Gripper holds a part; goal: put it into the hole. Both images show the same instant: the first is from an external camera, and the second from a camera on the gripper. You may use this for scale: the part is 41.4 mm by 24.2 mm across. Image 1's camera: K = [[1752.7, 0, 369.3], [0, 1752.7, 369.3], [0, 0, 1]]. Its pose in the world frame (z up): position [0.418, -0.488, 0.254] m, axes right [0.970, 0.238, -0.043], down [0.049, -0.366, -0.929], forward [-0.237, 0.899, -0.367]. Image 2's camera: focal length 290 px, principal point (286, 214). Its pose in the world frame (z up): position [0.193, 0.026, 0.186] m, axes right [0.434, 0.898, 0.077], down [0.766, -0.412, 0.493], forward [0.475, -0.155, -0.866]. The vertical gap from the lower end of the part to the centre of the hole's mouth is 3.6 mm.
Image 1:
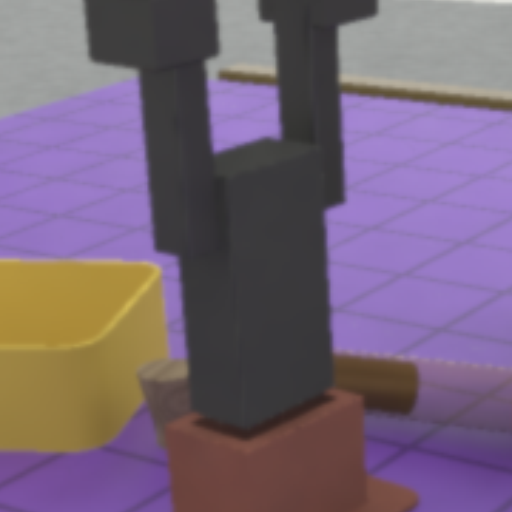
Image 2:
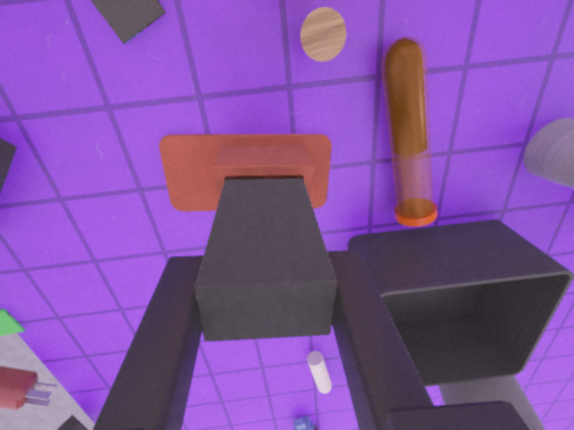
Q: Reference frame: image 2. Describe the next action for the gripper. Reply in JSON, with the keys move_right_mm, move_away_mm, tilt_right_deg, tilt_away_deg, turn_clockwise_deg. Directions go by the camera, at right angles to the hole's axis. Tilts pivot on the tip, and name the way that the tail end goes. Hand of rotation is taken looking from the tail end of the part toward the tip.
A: {"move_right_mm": 0.0, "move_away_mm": 0.0, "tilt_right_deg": 0, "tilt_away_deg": 0, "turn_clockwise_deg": 0}

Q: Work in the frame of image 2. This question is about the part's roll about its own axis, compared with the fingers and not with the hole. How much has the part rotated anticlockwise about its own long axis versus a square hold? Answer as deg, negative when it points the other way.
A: 0.0
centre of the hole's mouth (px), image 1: (264, 410)
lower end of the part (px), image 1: (264, 399)
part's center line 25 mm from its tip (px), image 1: (258, 324)
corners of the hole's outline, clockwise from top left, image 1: (188, 423), (281, 380), (339, 397), (246, 442)
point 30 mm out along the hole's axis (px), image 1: (258, 320)
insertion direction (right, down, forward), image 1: [0.04, 0.93, 0.37]
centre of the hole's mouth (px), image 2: (264, 196)
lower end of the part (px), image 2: (265, 199)
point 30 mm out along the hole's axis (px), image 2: (265, 225)
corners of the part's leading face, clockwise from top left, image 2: (224, 179), (304, 178), (302, 218), (228, 219)
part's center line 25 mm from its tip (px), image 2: (265, 223)
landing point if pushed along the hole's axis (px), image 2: (264, 196)
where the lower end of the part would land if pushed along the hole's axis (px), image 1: (264, 410)
